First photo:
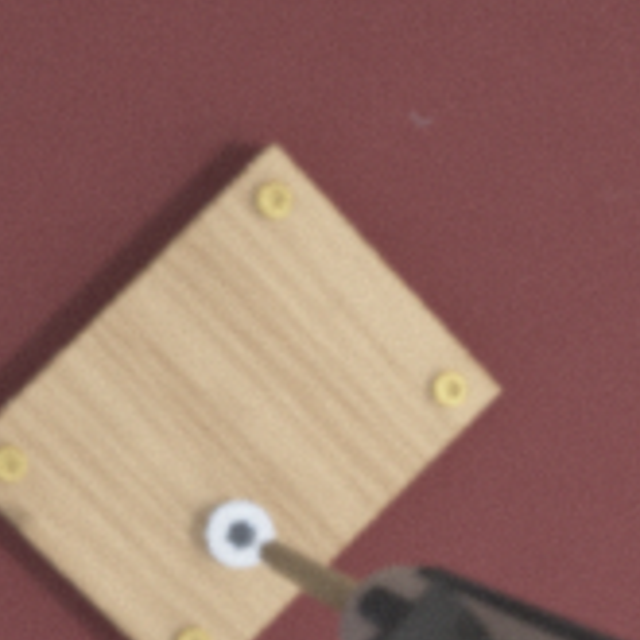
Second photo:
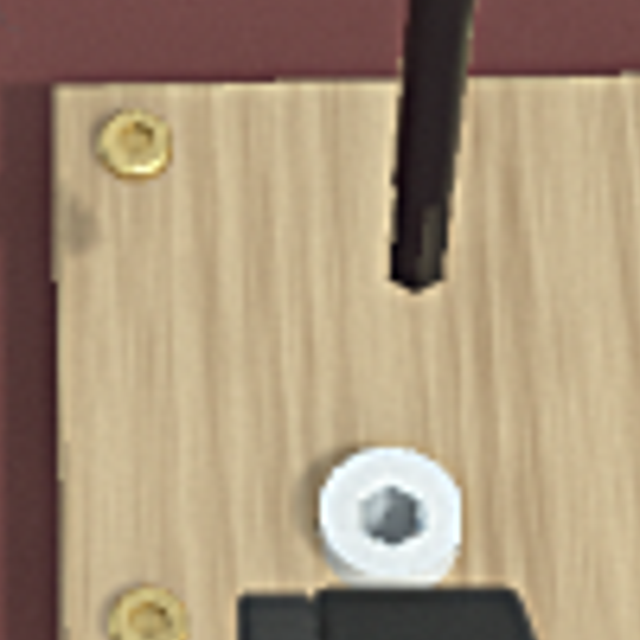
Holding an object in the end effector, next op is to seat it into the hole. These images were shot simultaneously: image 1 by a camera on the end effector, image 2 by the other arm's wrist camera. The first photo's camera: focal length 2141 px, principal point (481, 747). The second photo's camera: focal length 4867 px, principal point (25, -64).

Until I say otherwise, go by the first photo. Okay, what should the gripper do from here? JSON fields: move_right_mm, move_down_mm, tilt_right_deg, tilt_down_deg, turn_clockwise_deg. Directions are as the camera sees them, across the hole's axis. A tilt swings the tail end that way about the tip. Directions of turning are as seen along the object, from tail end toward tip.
{"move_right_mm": 0.0, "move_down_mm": 0.0, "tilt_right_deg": 0, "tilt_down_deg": 0, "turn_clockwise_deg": 0}
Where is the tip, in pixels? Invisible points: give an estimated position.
(270, 552)
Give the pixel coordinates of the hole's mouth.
(240, 534)
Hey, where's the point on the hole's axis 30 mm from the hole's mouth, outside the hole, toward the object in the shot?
(269, 551)
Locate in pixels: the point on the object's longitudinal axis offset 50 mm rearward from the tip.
(334, 589)
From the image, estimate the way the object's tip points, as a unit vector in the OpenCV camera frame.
[-0.22, -0.16, 0.96]
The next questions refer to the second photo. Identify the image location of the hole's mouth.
(391, 511)
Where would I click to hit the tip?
(414, 268)
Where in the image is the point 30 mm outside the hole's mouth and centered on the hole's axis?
(414, 280)
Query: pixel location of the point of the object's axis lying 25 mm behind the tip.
(437, 37)
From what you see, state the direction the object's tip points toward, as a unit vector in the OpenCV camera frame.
[0.02, 0.55, 0.83]
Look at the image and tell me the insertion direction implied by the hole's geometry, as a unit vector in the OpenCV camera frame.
[0.02, 0.55, 0.84]
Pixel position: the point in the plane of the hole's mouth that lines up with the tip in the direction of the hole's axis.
(390, 511)
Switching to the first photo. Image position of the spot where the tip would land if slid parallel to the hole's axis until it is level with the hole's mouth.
(240, 534)
